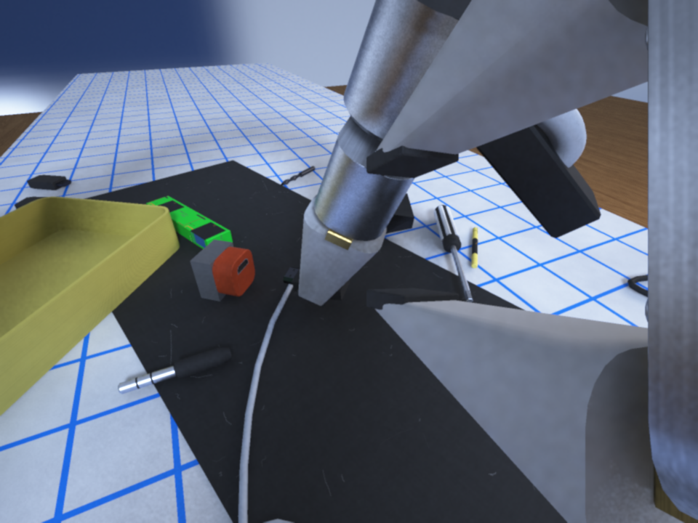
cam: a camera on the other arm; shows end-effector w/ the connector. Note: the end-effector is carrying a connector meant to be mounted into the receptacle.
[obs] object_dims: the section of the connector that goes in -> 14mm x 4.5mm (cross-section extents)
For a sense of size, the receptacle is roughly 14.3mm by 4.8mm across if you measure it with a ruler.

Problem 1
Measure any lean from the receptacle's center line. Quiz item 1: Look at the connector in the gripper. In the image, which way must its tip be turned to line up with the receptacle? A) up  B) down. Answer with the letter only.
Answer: B

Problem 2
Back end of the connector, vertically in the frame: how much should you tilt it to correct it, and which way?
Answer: 2.1°, up

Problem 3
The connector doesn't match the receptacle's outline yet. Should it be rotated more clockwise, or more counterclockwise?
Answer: It should be rotated more clockwise.

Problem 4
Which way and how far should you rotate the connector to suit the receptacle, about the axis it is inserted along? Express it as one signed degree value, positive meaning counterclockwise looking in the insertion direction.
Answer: -8.9°

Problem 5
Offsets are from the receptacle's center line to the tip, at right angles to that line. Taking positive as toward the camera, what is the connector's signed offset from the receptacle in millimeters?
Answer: -6.0 mm

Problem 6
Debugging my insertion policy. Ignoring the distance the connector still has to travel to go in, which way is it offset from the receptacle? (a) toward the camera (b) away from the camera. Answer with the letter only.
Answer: b
